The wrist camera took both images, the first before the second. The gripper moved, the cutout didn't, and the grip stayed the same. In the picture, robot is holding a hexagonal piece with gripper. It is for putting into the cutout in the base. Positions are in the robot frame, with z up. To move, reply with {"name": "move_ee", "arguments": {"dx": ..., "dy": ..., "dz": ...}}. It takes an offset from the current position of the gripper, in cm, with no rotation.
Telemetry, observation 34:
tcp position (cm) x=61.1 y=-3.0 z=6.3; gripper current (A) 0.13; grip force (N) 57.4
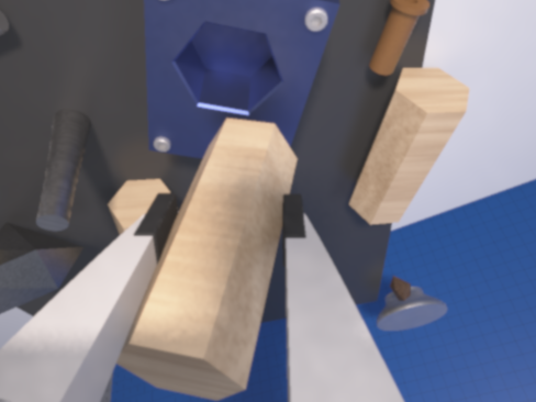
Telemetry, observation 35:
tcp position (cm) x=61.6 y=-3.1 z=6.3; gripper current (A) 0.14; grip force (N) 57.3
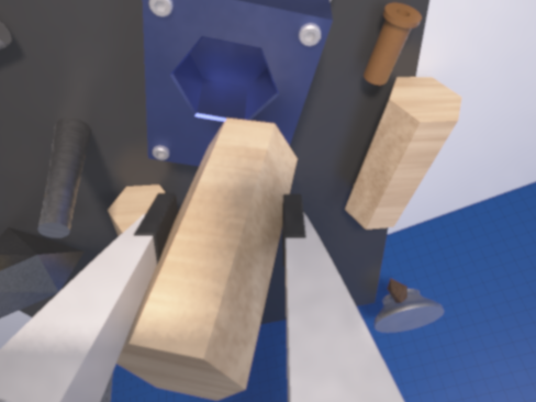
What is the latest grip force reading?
57.3 N
